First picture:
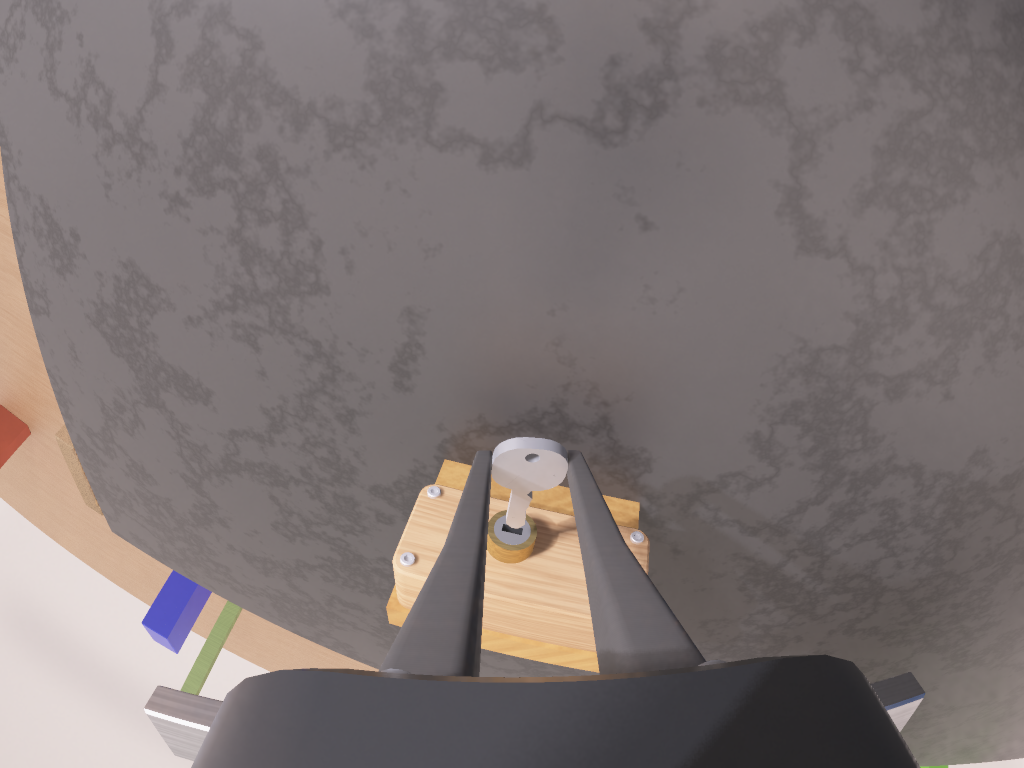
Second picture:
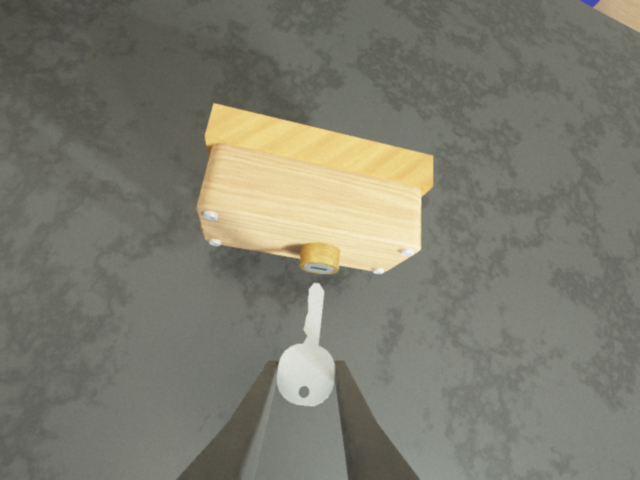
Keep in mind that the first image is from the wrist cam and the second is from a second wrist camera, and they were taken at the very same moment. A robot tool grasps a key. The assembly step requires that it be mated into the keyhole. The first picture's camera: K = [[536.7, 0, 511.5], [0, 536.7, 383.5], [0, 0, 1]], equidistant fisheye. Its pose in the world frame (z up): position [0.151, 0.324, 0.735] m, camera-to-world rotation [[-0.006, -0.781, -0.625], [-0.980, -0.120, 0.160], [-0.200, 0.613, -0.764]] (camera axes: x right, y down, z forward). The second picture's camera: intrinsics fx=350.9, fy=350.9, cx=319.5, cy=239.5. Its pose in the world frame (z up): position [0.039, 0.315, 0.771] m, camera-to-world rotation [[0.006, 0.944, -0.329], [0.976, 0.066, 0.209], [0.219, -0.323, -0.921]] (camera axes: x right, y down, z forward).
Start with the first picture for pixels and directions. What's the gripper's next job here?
Swing the key's tail end 6.6° away from the viewer, pivoting on its leading end. Turn it 11.6° clockwise, as seen from its tail end. Move the key 0.6 mm to the left and 3.4 mm away from the viewer. Then guide it straight in.
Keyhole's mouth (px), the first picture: (512, 529)
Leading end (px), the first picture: (515, 524)
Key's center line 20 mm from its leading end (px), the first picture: (522, 493)
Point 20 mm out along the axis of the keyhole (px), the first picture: (519, 494)
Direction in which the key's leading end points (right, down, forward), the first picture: [-0.11, 0.68, 0.72]
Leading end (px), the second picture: (316, 284)
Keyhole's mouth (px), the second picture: (318, 268)
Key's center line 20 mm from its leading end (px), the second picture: (310, 333)
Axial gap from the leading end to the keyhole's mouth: 7.9 mm
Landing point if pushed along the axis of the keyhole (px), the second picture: (318, 266)
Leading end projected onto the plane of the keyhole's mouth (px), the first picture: (512, 537)
